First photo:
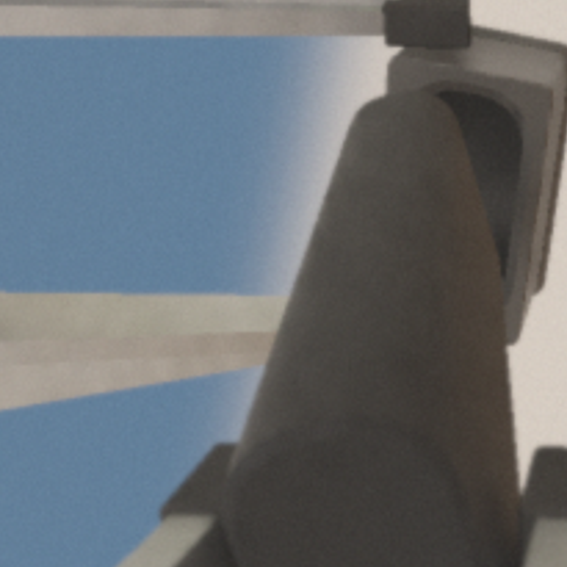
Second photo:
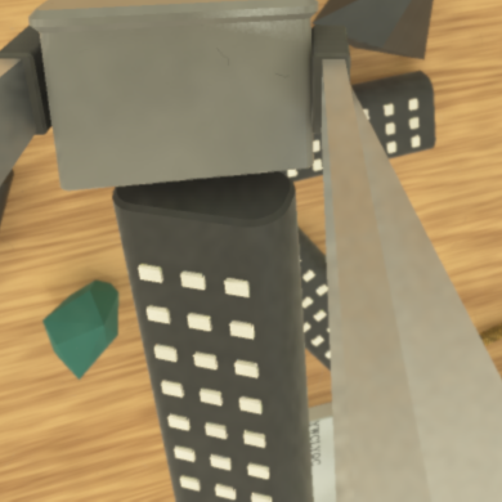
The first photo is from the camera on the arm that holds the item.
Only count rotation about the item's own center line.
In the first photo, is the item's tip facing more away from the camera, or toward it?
away

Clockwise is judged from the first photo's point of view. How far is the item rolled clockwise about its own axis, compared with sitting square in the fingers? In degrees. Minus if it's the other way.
-13
